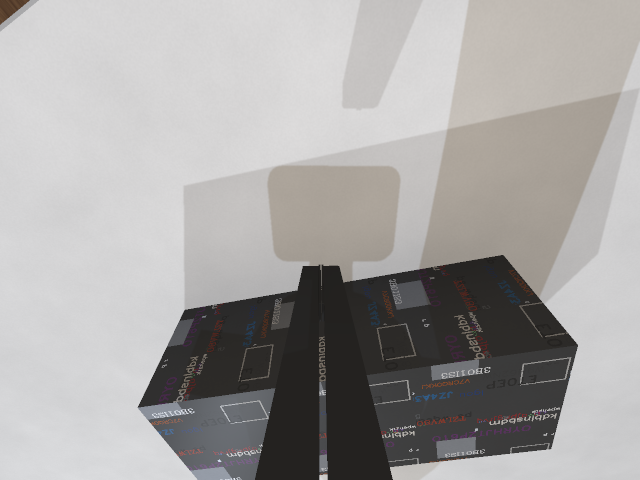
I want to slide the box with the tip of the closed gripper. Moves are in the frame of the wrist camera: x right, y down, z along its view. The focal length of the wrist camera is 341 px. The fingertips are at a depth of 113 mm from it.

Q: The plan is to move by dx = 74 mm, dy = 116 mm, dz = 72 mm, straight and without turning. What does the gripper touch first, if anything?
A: The box

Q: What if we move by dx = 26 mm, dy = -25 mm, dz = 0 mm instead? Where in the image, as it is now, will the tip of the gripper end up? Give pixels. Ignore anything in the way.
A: [400, 197]

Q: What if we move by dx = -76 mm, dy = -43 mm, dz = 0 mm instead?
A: [89, 141]

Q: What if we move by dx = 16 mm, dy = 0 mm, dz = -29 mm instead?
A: [385, 284]

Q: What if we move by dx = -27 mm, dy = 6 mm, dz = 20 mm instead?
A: [252, 284]
